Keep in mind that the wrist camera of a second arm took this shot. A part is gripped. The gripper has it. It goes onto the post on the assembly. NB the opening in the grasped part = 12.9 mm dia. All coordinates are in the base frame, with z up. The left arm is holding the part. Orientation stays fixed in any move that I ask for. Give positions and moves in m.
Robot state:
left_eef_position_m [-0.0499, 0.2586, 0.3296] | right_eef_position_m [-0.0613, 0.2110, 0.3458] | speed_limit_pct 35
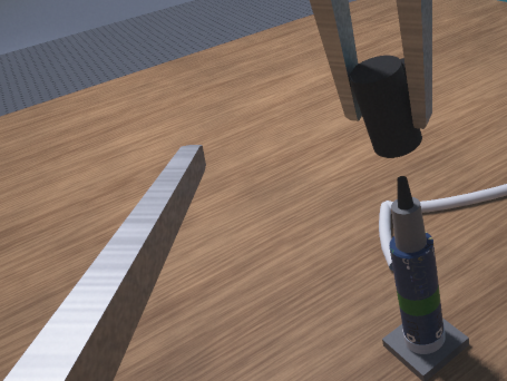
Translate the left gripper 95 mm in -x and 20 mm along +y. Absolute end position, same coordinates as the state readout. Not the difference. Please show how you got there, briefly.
Now at [-0.0499, 0.2586, 0.3296]
Move by [-0.0950, 0.0200, 0.0000]
x: -0.0499 - 0.0950 = -0.1449
y: 0.2586 + 0.0200 = 0.2786
z: 0.3296 + 0.0000 = 0.3296
=> [-0.1449, 0.2786, 0.3296]
